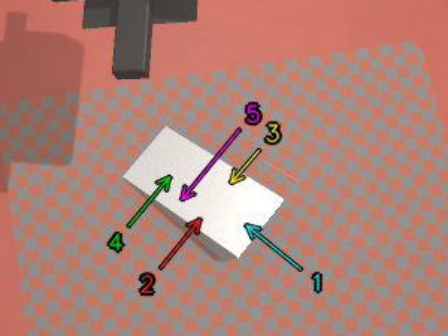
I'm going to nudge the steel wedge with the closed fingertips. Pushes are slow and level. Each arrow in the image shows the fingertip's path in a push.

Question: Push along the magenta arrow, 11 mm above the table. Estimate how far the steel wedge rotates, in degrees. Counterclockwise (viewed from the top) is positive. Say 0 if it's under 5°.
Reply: 54
